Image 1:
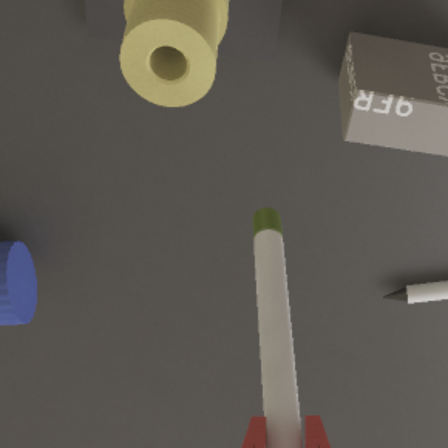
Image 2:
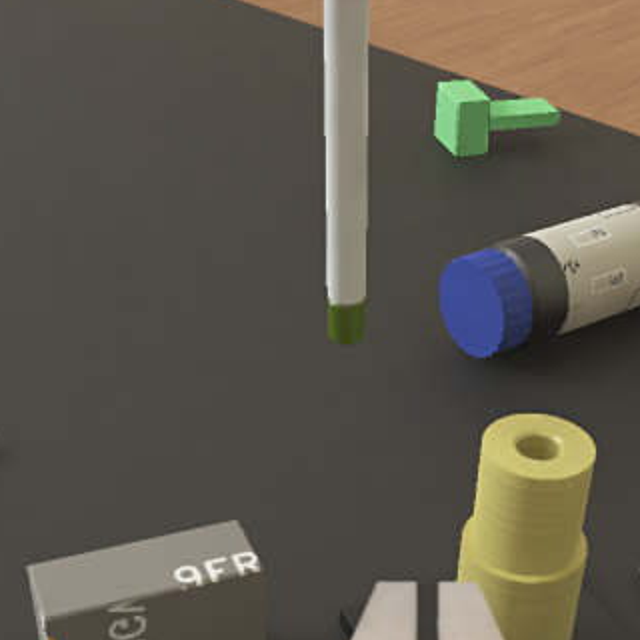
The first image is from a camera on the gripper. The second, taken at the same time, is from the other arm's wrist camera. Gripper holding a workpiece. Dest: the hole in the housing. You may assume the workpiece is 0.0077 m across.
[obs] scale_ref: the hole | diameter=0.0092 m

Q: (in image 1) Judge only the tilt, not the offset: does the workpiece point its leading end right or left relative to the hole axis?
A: Left
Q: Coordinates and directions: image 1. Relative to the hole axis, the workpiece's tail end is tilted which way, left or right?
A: Right
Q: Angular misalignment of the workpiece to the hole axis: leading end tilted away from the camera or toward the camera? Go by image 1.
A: Away
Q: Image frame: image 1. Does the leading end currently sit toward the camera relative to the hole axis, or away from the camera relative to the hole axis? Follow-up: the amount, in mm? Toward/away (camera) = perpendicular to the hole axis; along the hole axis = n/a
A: 34.0 mm away
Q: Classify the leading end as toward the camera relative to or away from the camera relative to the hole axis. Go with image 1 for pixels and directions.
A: Away
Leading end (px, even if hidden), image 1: [266, 216]
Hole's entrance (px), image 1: [168, 65]
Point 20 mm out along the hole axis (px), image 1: [160, 111]
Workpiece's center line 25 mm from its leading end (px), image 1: [271, 278]
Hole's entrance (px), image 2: [538, 445]
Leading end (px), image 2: [346, 337]
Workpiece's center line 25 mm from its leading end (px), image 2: [346, 229]
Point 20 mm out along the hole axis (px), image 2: [551, 360]
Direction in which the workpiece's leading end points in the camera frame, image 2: [-0.04, 0.74, 0.67]
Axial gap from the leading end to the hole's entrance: 12.3 mm
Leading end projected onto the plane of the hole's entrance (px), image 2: [345, 387]
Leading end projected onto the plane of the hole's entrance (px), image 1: [266, 188]
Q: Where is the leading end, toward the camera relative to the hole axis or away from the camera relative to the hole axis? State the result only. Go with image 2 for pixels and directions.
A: Away
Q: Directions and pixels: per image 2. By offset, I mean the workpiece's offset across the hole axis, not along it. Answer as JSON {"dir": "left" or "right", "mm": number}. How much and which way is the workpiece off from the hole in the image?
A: {"dir": "left", "mm": 41.3}
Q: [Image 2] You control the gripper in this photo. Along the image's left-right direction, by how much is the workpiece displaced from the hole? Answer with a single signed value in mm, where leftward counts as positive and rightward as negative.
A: +41.3 mm
